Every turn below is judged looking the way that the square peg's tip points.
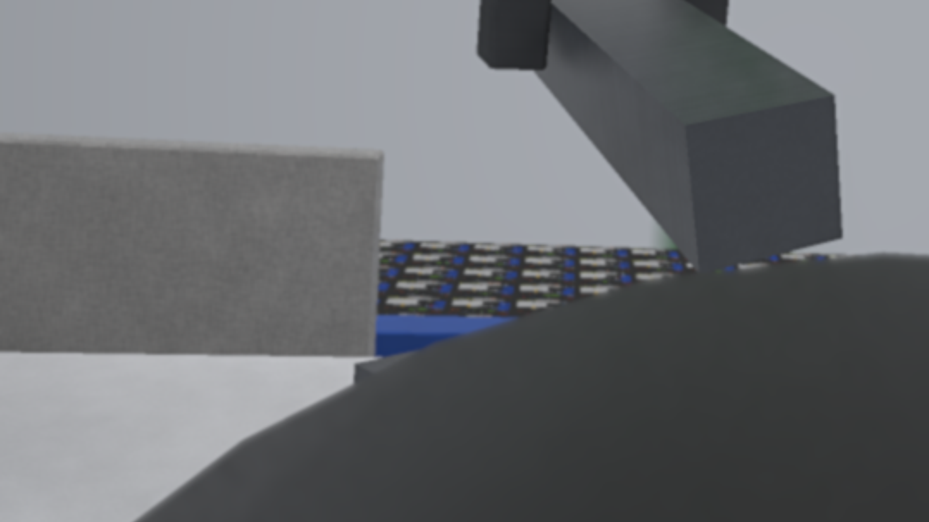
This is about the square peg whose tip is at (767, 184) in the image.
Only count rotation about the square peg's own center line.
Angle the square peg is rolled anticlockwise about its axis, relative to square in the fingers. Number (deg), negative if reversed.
-12.3
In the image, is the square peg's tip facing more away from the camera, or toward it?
toward
